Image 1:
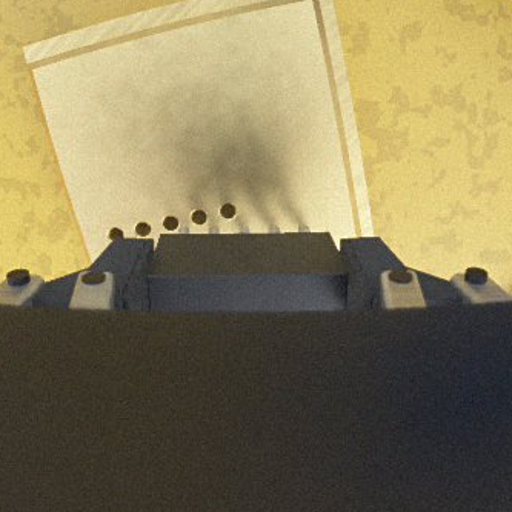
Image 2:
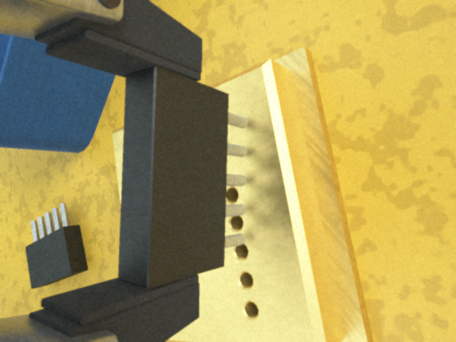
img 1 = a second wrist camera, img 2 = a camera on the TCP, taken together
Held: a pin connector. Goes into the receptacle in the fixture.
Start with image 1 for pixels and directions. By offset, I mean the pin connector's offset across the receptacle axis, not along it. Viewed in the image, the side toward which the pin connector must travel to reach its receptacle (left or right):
Left

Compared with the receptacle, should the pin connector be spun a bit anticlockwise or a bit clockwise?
anticlockwise
